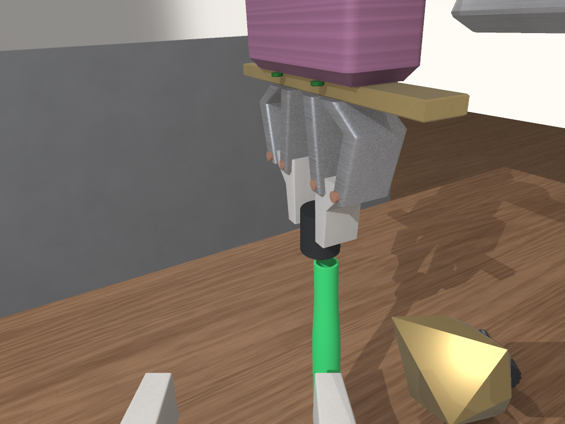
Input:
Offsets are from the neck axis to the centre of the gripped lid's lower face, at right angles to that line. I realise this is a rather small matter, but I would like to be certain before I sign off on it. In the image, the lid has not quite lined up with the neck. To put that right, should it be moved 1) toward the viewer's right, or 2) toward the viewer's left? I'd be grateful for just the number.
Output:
1
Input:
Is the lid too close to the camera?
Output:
Yes.
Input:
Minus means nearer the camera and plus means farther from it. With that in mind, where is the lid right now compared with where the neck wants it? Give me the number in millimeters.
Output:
-2 mm
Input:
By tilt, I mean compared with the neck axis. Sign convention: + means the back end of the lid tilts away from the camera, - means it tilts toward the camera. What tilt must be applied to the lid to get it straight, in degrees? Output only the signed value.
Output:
+4
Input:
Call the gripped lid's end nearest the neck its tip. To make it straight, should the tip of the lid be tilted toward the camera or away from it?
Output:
The tip should be tilted 4° toward the camera.
